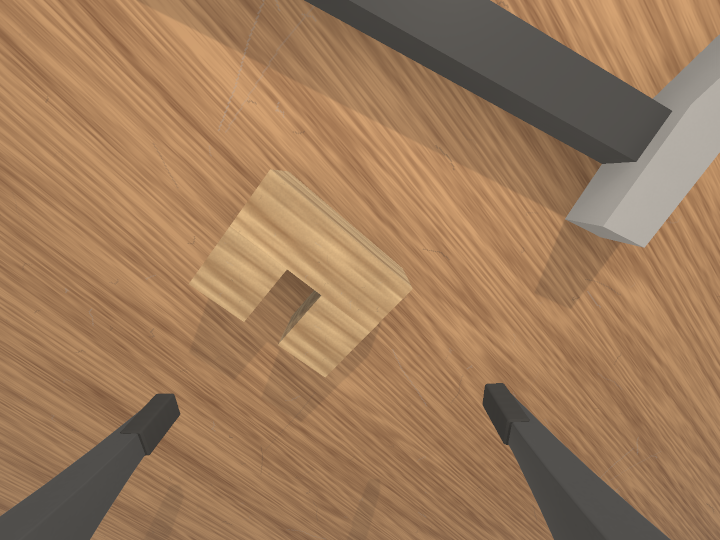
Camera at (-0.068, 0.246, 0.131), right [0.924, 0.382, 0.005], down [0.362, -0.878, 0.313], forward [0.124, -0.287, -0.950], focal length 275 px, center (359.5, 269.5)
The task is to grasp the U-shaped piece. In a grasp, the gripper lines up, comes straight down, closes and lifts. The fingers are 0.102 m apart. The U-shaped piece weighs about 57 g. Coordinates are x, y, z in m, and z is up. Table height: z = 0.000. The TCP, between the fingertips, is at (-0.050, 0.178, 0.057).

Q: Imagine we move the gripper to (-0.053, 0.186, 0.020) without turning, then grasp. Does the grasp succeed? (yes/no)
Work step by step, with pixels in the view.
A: Open fingertips: (226, 323) and (451, 316)
Their height above the table: 0.020 m
Way in: clear.
The fingers overlap it by 0.007 m from their tips.
Width at the pads: 0.042 m
Once gripped, the pads press on it about 15° from head-on.
Weight: about 57 g
Center of mass: (309, 272), 0.025 m horizontally from the middle of where it's gripped
The pads can hold that.
Answer: yes
